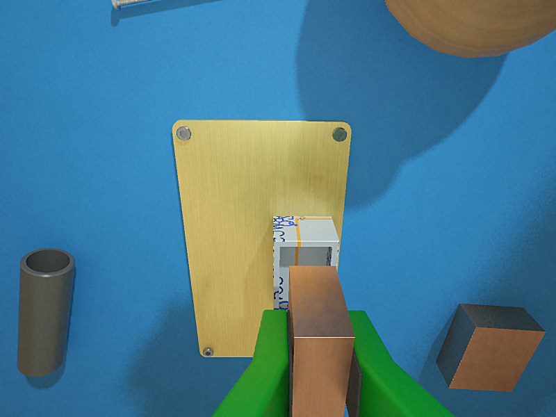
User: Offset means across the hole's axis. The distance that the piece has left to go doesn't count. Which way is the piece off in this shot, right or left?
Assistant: It's off to the right.
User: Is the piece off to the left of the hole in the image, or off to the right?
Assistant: It's off to the right.
